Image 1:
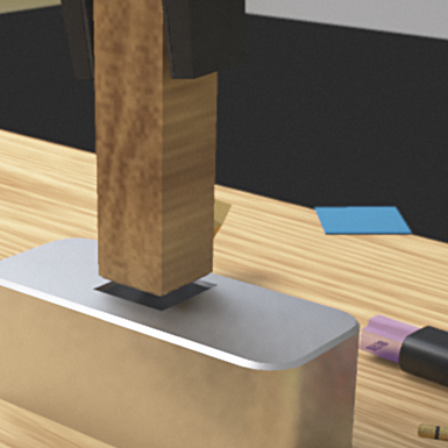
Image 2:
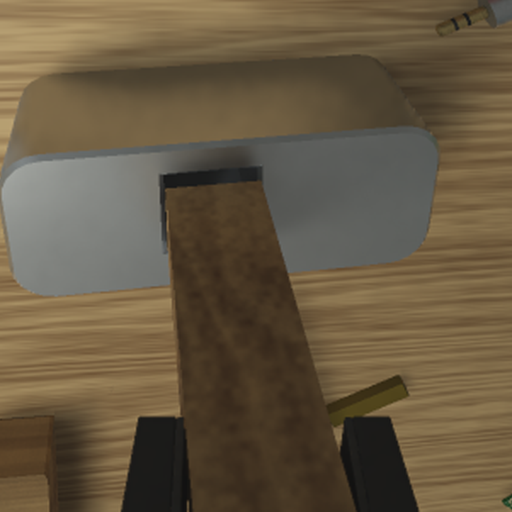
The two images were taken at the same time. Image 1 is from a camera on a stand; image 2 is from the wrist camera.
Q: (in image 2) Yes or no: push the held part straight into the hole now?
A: Yes. It's lined up and straight, so slide it straight in.
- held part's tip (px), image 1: [155, 277]
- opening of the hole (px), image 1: [155, 287]
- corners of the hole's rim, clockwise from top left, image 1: [97, 289], [150, 266], [213, 285], [161, 309]
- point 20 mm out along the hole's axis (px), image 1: [155, 213]
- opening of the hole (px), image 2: [211, 210]
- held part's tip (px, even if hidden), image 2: [213, 218]
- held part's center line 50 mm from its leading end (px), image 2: [250, 435]
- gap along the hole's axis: 2.7 mm
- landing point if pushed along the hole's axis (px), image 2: [211, 210]
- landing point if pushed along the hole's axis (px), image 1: [155, 287]
